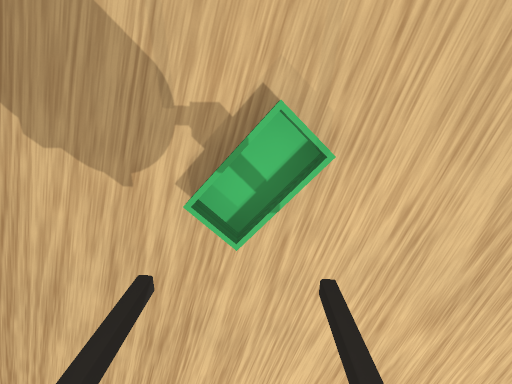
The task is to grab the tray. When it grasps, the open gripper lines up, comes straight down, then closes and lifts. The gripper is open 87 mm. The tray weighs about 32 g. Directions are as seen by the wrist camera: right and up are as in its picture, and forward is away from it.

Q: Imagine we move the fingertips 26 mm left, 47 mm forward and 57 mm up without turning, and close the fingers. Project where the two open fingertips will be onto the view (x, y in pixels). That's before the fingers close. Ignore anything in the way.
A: (146, 179) and (265, 182)

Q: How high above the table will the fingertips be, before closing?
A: 9 mm

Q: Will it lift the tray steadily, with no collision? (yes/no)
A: yes
